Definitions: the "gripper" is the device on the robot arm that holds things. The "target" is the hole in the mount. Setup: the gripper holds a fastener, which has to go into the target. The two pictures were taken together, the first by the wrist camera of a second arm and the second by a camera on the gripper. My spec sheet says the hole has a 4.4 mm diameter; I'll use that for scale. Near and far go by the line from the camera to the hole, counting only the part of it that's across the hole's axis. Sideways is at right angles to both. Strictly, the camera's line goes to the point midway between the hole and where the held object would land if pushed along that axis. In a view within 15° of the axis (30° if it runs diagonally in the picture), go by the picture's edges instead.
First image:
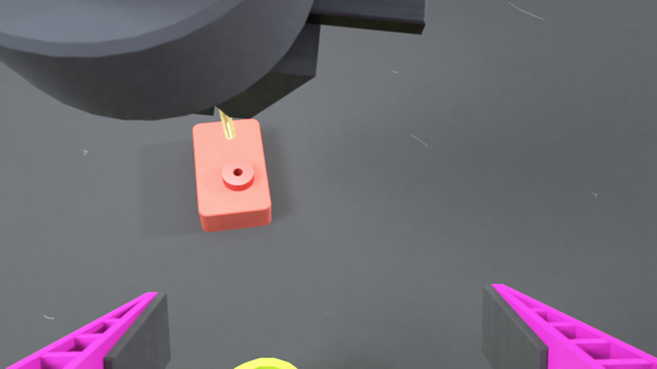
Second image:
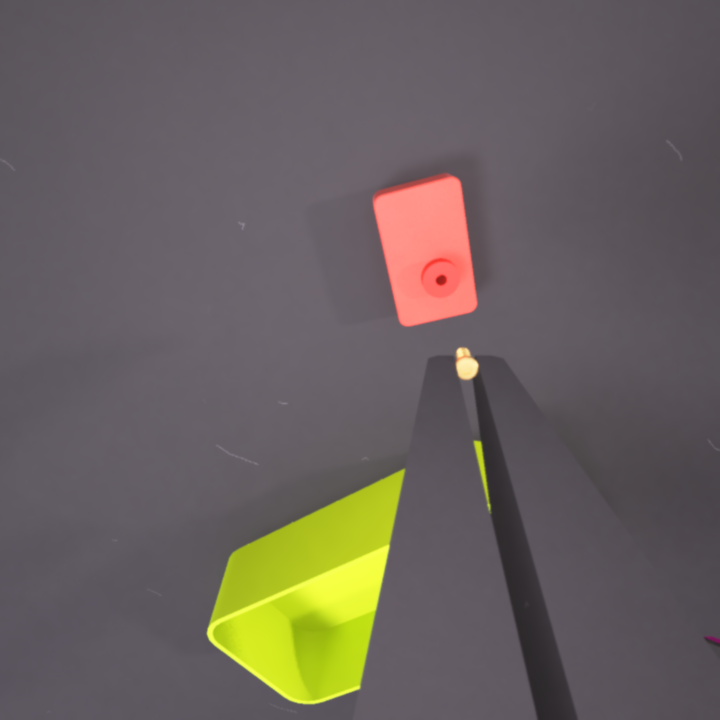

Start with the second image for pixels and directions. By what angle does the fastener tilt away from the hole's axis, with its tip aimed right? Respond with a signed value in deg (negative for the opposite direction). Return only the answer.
2

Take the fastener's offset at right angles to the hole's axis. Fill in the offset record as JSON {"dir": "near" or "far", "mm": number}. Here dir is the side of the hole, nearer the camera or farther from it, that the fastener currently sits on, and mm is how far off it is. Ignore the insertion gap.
{"dir": "far", "mm": 10.3}

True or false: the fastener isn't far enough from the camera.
False

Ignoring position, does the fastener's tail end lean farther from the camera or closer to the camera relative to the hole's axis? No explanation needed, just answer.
closer

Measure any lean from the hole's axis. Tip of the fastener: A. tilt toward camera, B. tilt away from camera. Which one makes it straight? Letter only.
A
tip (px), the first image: (230, 136)
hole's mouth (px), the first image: (237, 172)
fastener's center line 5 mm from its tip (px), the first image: (228, 125)
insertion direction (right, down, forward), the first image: [-0.07, 0.55, 0.83]
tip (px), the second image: (462, 353)
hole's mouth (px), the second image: (441, 280)
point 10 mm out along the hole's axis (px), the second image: (445, 288)
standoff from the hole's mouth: 39.0 mm
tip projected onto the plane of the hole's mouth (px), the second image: (442, 308)
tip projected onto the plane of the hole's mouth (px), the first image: (236, 193)

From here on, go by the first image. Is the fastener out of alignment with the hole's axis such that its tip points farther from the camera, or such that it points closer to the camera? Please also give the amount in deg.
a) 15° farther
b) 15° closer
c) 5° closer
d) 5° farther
b

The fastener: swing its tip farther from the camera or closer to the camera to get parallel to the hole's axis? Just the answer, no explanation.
farther
